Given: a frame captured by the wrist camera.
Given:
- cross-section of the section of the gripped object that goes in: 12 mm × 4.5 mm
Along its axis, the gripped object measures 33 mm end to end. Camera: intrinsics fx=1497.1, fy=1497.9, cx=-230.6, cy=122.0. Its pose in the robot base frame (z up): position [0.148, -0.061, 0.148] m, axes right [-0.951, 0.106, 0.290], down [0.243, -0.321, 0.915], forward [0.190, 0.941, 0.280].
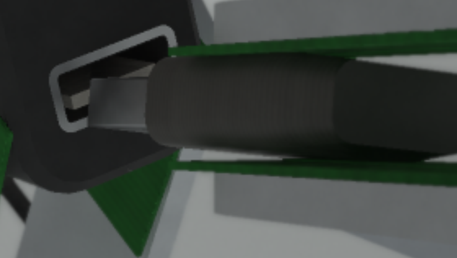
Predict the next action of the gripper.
Tilt the gripped object's back end 8 degrees down in the image, pivoting on its leading end. Twist it 25 degrees counterclockwise, as seen from its back end. Move the gripped object 2.3 mm up in the image and 1.3 mm closer to the camera. Then guide it straight in.
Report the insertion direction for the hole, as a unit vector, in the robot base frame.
[0.46, 0.89, 0.04]
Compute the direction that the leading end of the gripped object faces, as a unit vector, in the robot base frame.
[0.52, 0.84, 0.15]
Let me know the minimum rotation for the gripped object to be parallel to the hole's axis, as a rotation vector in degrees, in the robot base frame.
[-6, 3, 4]
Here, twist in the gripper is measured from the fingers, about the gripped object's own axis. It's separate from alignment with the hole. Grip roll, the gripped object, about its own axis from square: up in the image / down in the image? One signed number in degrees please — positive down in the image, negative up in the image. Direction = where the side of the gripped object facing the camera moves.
-6
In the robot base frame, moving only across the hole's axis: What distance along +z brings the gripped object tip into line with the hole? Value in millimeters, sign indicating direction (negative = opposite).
-2.6
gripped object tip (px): [141, 108]
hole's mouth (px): [117, 78]
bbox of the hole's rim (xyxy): [56, 33, 176, 124]
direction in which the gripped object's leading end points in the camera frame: [-0.36, -0.01, 0.93]
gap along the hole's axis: 3.3 mm
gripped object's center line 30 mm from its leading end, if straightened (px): [366, 161]
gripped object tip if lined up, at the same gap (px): [136, 82]
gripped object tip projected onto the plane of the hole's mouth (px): [122, 104]
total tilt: 8 degrees
